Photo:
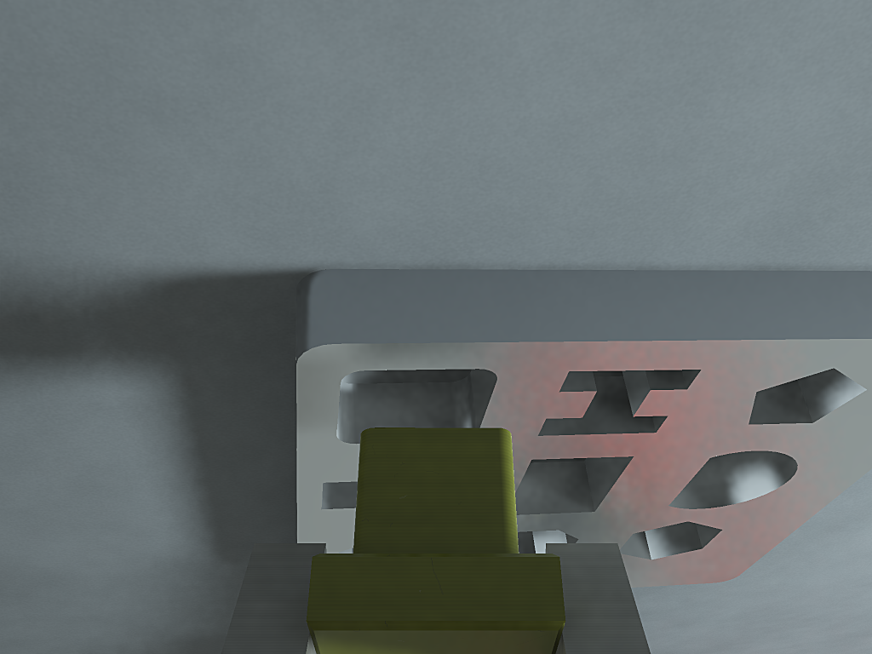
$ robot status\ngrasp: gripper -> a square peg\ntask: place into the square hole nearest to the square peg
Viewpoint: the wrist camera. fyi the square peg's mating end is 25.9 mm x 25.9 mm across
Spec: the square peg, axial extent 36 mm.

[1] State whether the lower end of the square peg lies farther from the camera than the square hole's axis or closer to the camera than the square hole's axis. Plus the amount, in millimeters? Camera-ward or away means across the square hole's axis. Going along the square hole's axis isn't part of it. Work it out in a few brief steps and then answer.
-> Leading end at (436,466), square hole at (413,408)
Gap along the axis ≈ 15.8 mm
Pushed straight in, it lands at (428,390)
Its miss has a component of 16.9 px closer to the camera
Scale that way ≈ 2.5 px/mm
Offset = 16.9 / 2.5 = 6.8 mm
Answer: Closer, 6.8 mm

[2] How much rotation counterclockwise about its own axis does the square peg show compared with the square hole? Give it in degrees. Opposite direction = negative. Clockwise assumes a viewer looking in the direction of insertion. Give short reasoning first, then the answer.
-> Across its leading end, its midline runs from (364,466) to (507,466)
Matched to the square hole, that would run from (364,461) to (506,470)
So it's rolled about 7° counterclockwise
Answer: +7

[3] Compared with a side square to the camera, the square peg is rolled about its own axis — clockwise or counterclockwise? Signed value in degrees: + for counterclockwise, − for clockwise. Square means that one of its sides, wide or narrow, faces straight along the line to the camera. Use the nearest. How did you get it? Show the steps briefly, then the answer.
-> Across its leading end, its midline runs from (364,466) to (507,466)
Square to the camera, that would run from (364,466) to (507,466)
So it's rolled about 0°
Answer: 0

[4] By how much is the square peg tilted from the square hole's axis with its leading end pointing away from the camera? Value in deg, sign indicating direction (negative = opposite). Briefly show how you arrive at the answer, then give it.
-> If it were straight, the square peg would be seen about 66° from end-on
It's seen about 60° from end-on
Its tail end leans 66 - 60 = 6° closer to the camera, so its leading end points farther from the camera
Answer: +6

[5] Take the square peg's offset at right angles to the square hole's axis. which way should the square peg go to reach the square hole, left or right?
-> left

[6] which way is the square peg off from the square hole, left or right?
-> right
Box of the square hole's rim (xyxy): [335, 368, 501, 444]
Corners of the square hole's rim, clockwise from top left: (341,370), (501,368), (475,440), (335,444)
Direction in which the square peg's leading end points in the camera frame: [0.00, -0.78, 0.63]
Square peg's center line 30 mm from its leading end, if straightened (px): (453,635)
